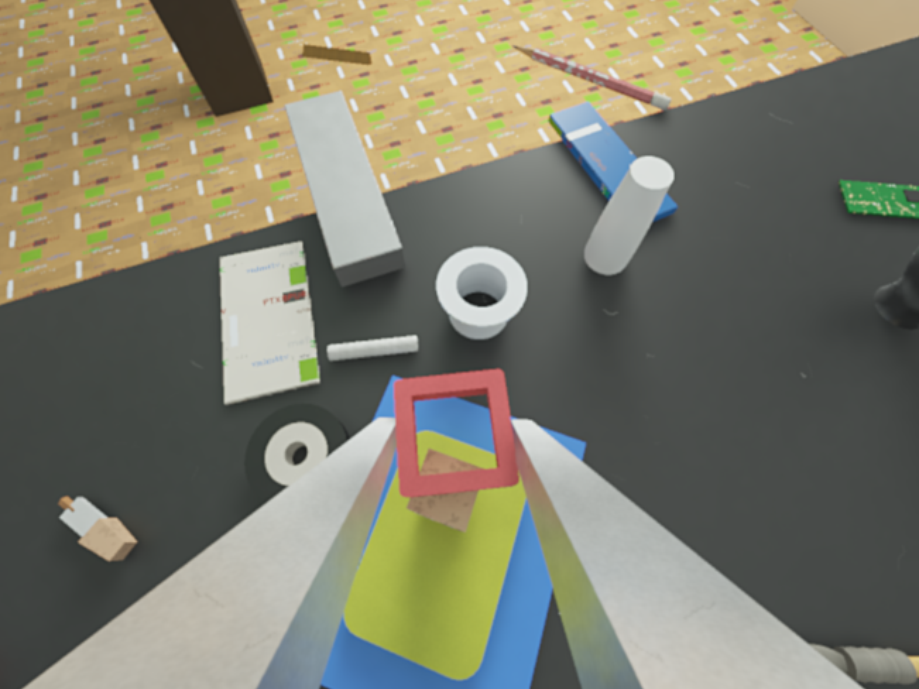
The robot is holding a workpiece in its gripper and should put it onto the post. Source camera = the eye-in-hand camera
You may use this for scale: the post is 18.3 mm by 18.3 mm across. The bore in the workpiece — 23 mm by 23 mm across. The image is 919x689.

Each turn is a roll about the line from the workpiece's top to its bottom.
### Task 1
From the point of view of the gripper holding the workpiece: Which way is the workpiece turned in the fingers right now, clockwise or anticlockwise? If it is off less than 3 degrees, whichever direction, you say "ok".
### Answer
anticlockwise
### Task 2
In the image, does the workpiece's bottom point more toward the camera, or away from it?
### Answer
away
